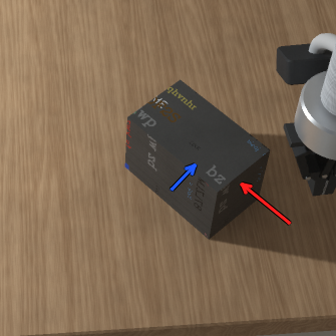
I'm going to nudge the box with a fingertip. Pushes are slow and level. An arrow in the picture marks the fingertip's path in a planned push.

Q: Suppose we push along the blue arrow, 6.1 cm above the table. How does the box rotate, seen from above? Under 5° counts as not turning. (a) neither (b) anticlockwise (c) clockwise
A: b
